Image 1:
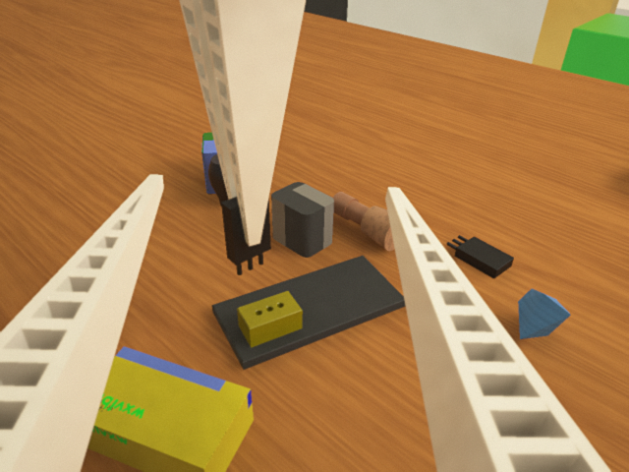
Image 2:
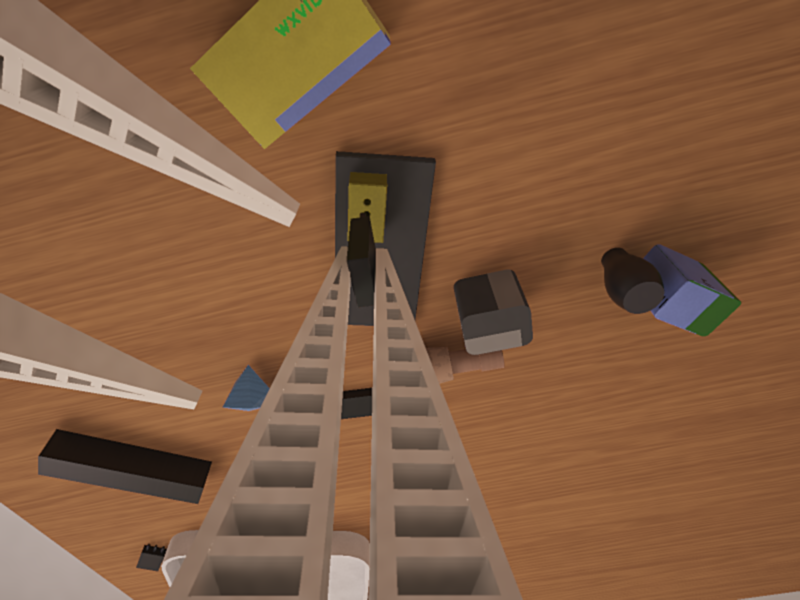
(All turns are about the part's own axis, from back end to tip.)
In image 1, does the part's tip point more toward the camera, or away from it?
away
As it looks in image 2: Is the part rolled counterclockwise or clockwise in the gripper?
counterclockwise
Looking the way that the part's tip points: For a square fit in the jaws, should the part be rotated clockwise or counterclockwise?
clockwise
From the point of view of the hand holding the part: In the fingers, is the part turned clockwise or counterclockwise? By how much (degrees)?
counterclockwise, 12 degrees
